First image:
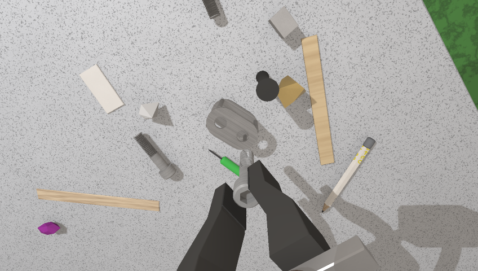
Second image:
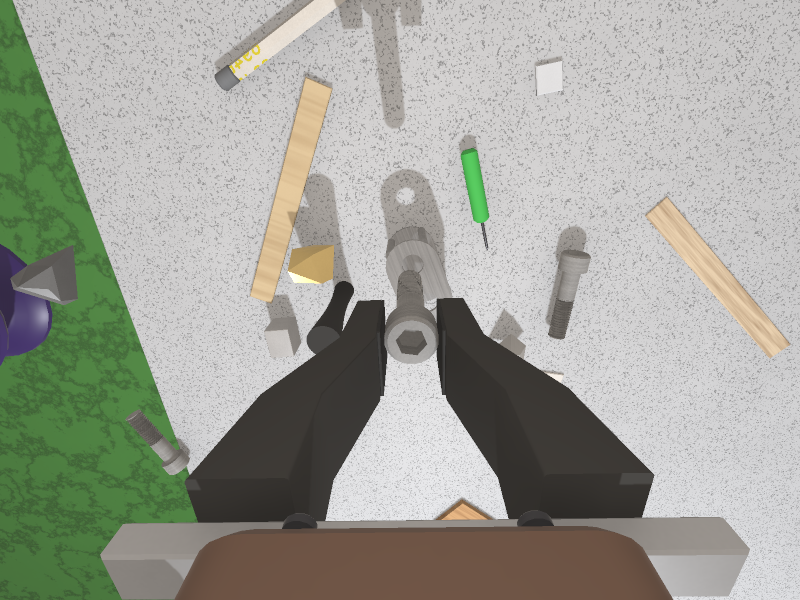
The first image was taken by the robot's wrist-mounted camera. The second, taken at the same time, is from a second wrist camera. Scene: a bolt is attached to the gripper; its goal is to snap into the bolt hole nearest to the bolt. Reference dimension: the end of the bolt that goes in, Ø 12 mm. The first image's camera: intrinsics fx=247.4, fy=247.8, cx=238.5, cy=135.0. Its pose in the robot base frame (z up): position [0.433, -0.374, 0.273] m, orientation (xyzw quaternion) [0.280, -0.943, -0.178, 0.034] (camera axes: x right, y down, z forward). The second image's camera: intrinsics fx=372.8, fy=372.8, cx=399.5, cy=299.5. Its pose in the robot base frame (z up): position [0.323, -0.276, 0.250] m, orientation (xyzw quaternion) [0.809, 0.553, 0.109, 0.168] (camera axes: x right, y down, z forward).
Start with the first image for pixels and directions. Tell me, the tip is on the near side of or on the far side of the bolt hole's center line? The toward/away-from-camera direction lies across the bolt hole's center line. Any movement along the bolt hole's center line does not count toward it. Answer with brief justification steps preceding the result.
The first image: tip at (246, 154), bolt hole at (242, 136)
The second image: tip at (409, 280), bolt hole at (412, 265)
Let g be the gap along the axis, d the offset away from the first image's camera, and s the offset to the right in the first image
s ≈ 4.5 mm
In the first image it looks 15.8 mm out along the axis: 0.36 g + 0.93 d - 0.02 s = 15.8
In the second image it looks 7.7 mm out along the axis: 0.31 g - 0.71 d - 0.64 s = 7.7
Solving: g = 38.8 mm, d = 2.1 mm
Final answer: far side
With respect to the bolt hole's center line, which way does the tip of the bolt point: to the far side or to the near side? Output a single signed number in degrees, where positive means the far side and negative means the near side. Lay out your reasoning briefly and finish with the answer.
If it were straight, the bolt would be seen about 25° from end-on
It's seen about 26° from end-on
Its tail end leans 26 - 25 = 1° to the far side, so its tip points to the near side
Final answer: -1
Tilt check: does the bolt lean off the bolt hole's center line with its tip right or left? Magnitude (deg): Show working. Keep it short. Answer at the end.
Tip at (246, 154)
50 mm back along its center line: (247, 186)
If it were straight, that would be at (246, 185)
The difference has a component of 1.0 px right
At about 1.46 px/mm, that's 1.0 / 1.46 = 0.7 mm
Its tail end leans asin(0.7 / 50) = 1° that way, so its tip points left
Final answer: left, 1 deg
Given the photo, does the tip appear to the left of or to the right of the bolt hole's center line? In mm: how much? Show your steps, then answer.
Tip at (246, 154), bolt hole at (242, 136)
Gap along the axis ≈ 39.2 mm
Pushed straight in, it lands at (246, 138)
Its miss has a component of 4.4 px right
Scale that way ≈ 0.98 px/mm
Offset = 4.4 / 0.98 = 4.5 mm
Final answer: right, 4.5 mm
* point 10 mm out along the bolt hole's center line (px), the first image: (242, 139)
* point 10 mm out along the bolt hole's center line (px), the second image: (413, 270)
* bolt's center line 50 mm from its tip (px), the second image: (411, 326)
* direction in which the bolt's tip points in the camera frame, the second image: [0.02, -0.38, 0.93]
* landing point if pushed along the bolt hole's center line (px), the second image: (408, 257)
